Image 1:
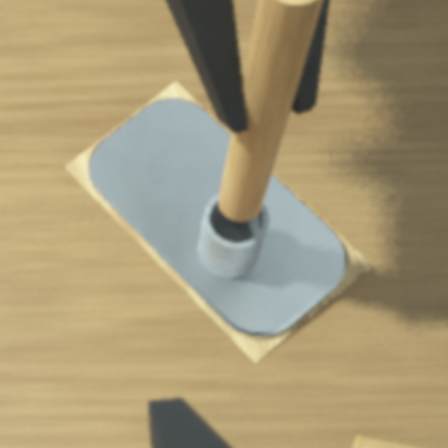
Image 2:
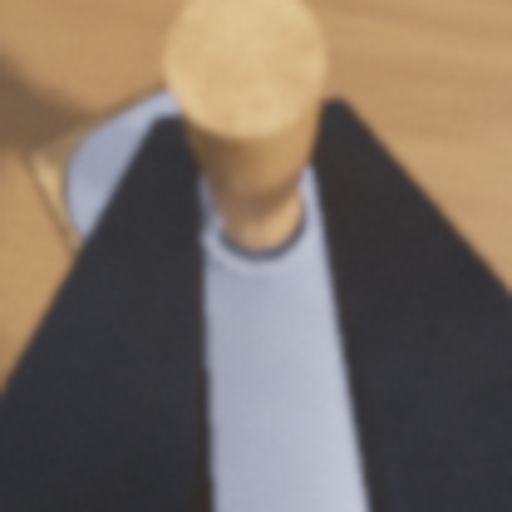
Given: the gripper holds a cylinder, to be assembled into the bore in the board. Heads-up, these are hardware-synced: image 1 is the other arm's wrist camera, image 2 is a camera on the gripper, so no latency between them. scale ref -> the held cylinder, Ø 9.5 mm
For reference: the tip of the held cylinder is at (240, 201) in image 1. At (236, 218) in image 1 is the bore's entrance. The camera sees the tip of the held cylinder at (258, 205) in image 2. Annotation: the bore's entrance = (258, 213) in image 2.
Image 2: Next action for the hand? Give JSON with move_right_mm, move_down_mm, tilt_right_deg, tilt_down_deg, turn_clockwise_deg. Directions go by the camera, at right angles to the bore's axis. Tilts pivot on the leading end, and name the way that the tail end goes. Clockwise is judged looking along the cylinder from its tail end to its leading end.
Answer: {"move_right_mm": 0.0, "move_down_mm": 0.0, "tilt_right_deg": 0, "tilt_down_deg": 0, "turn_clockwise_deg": 0}
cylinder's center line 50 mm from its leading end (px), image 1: (273, 70)
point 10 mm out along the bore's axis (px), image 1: (241, 198)
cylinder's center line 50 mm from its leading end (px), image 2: (251, 129)
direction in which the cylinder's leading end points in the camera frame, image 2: [0.04, 0.28, 0.96]
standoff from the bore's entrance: 8.4 mm
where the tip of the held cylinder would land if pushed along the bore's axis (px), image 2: (258, 213)
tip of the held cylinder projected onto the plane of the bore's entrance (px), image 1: (236, 218)
